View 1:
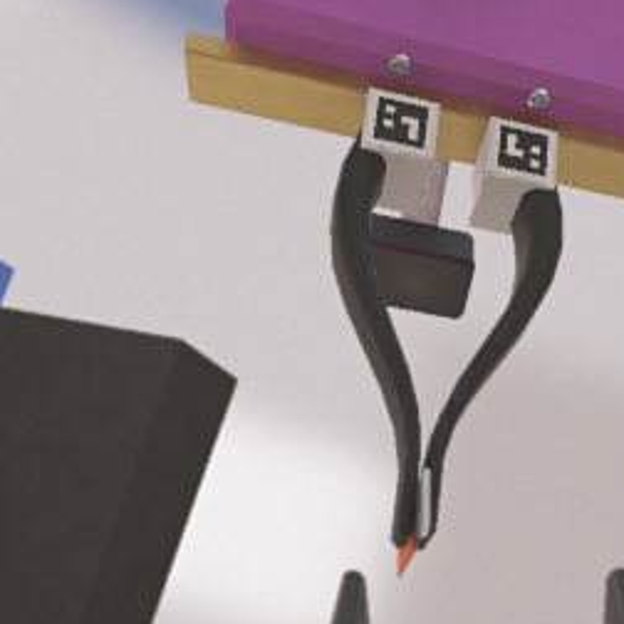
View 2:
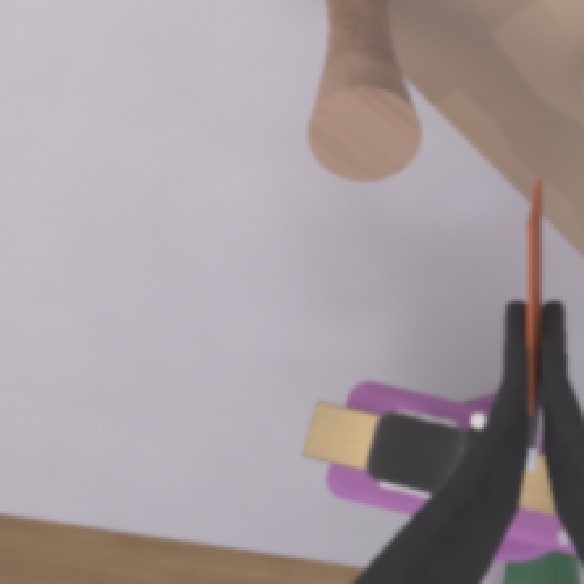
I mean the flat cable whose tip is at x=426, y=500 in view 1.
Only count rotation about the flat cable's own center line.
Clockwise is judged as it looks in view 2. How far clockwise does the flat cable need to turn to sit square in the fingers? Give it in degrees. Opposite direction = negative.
-5.4

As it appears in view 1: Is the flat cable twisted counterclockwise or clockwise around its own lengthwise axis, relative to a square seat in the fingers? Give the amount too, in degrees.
5.4° counterclockwise

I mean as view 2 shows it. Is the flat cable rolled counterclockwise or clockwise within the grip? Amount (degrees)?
5.4° clockwise

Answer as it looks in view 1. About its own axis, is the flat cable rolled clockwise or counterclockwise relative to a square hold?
Counterclockwise
